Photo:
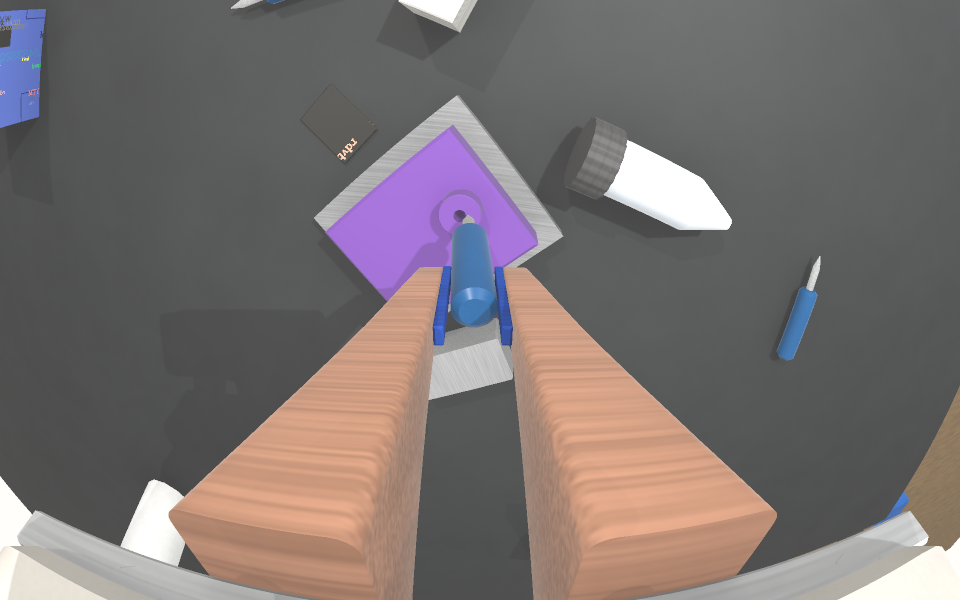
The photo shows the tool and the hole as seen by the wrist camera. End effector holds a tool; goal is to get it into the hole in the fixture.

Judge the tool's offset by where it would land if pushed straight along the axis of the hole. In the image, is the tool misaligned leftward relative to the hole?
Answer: No
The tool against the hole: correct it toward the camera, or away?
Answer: away
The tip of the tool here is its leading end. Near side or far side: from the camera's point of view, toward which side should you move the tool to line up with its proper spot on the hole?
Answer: Far side
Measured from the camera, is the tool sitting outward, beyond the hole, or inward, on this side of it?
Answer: Inward
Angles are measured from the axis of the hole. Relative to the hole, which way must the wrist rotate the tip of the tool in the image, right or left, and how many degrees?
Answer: Right, 7.1 degrees
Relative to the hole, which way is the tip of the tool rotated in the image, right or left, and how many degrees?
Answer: Left, 7.1 degrees
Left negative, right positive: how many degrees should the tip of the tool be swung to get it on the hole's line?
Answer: 7.1°
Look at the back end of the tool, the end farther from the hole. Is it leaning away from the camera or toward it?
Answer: Away
